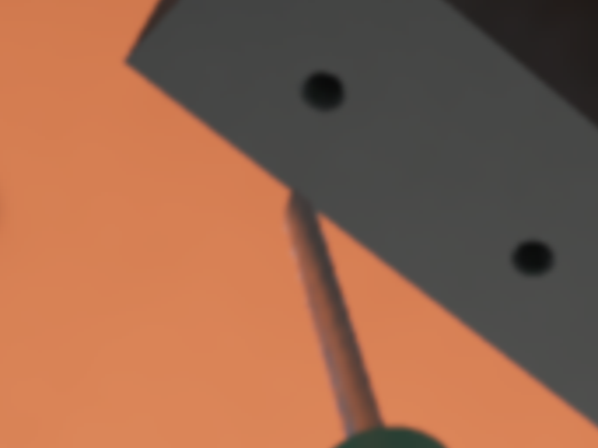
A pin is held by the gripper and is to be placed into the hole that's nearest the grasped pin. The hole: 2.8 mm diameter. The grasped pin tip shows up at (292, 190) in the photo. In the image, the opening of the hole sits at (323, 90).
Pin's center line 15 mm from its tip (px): (328, 310)
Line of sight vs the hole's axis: 27.5 deg
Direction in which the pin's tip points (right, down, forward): [-0.28, -0.40, 0.87]

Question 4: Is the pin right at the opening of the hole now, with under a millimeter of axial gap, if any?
No
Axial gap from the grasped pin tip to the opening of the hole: 14.6 mm
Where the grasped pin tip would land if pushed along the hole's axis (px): (324, 91)

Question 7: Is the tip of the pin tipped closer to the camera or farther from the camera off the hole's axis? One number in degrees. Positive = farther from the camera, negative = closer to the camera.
6.1
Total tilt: 16.9 deg
